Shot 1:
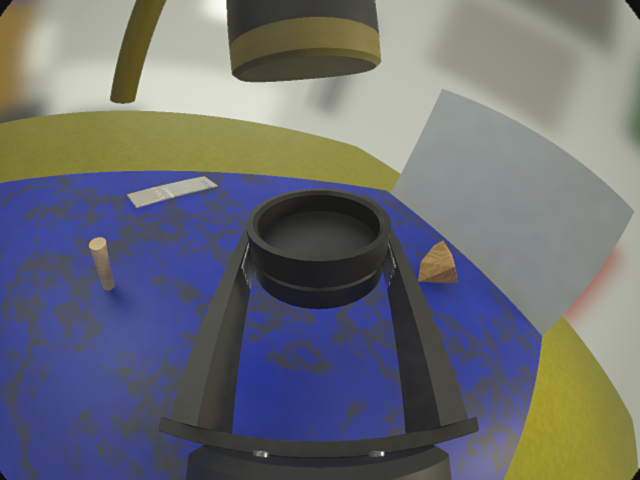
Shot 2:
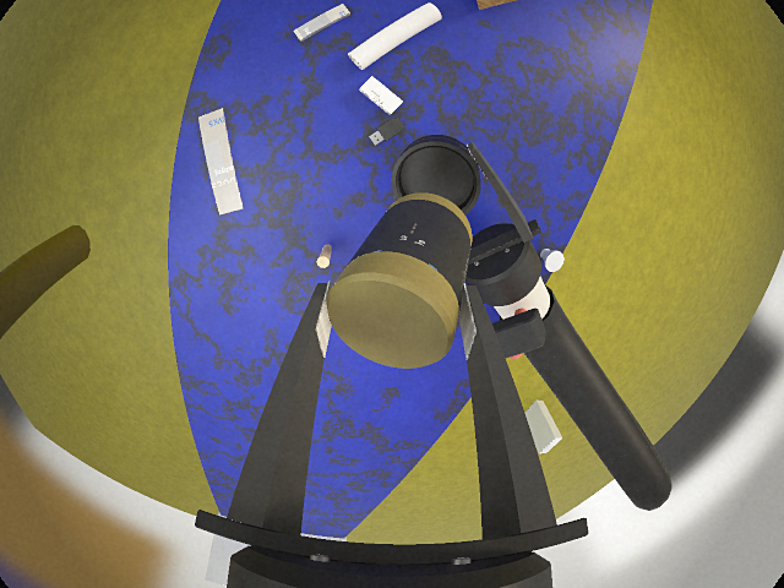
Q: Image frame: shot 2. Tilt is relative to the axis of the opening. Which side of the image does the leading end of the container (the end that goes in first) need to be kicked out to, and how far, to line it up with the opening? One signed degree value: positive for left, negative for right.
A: 6°
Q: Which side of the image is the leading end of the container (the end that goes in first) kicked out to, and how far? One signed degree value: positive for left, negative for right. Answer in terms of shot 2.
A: -6°
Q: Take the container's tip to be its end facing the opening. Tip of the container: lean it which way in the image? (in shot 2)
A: Left
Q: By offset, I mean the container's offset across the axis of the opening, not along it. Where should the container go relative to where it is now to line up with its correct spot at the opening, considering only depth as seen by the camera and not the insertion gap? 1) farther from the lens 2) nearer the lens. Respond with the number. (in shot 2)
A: 2
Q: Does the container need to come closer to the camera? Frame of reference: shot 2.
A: Yes.
